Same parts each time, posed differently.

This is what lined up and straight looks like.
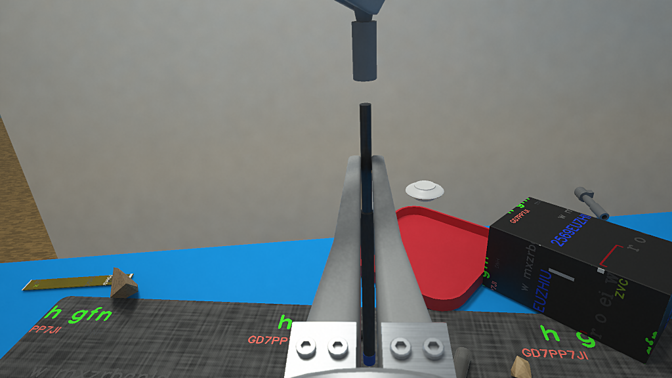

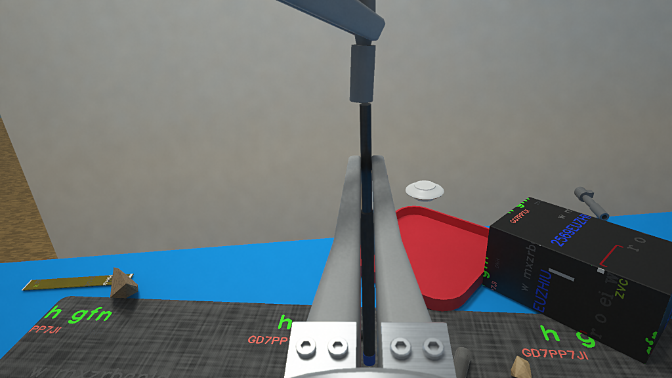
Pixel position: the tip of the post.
(365, 104)

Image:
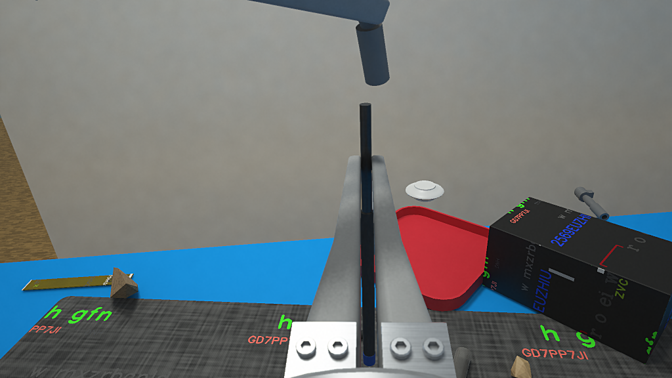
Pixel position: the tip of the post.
(365, 104)

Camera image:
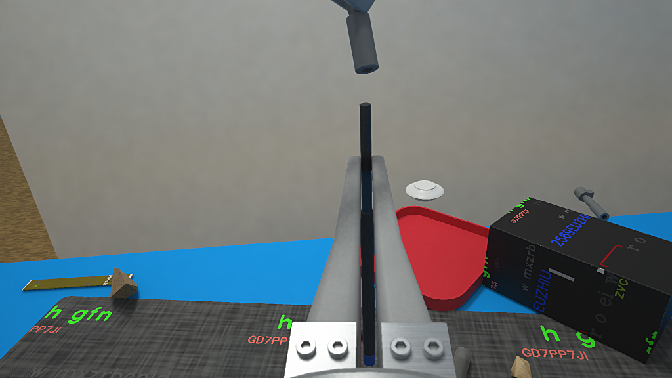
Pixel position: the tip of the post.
(365, 104)

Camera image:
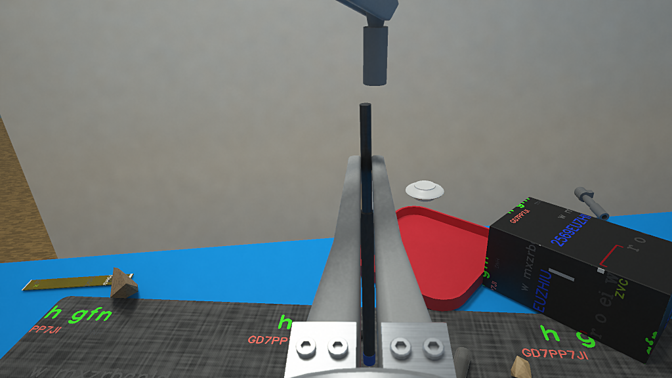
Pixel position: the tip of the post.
(365, 104)

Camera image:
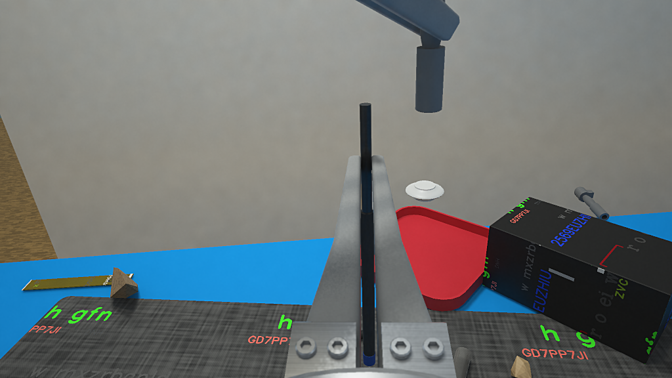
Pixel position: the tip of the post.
(365, 104)

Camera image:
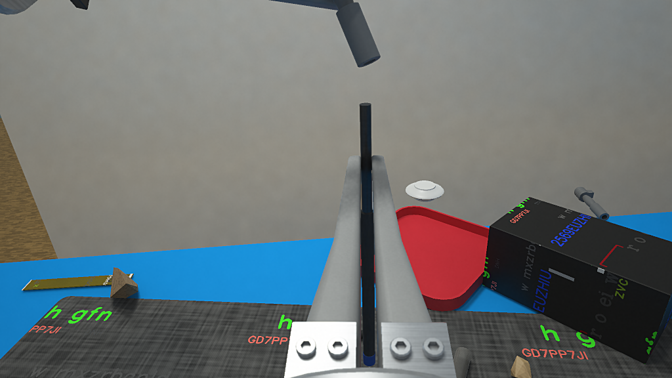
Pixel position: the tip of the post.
(365, 104)

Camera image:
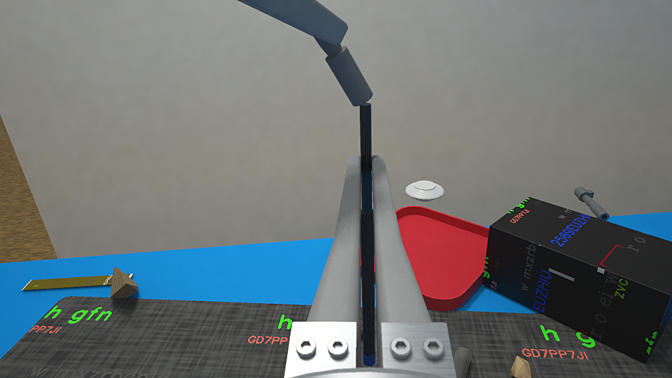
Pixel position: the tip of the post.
(365, 104)
